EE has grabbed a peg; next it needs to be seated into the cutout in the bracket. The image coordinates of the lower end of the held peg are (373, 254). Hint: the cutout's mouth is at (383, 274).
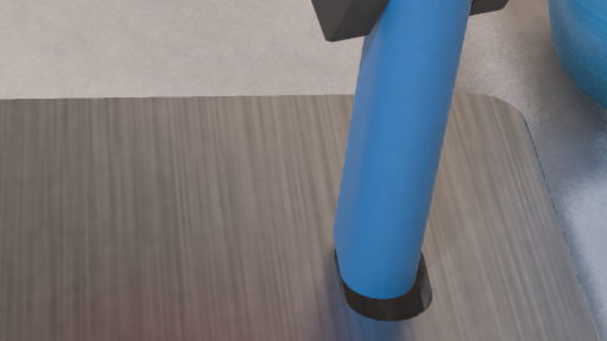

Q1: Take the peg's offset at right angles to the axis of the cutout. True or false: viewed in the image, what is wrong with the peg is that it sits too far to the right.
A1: False
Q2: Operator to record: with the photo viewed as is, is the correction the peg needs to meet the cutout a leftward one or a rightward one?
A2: Rightward
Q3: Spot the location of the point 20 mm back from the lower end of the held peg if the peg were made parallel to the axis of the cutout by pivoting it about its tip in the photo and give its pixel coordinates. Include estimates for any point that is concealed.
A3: (383, 146)
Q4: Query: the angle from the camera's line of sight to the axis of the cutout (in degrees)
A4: 53
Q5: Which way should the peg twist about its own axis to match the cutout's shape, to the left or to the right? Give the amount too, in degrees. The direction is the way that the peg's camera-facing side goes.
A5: 1 degree left
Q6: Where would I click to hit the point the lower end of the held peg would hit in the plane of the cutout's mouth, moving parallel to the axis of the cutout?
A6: (373, 259)
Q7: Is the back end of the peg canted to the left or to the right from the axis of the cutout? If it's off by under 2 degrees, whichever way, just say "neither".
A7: Right
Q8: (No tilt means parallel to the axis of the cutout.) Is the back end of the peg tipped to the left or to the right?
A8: right
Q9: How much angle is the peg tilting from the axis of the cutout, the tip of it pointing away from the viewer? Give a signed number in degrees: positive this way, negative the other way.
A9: 4
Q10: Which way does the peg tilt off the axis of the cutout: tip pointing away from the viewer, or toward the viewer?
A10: Away
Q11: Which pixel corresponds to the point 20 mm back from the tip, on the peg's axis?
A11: (392, 152)
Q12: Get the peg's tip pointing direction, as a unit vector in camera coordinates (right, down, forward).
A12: [-0.10, 0.72, 0.69]
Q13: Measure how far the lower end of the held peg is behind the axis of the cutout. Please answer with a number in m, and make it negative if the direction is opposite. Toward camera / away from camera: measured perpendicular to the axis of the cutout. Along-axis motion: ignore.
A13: 0.004
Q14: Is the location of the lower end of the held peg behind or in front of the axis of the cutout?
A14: Behind
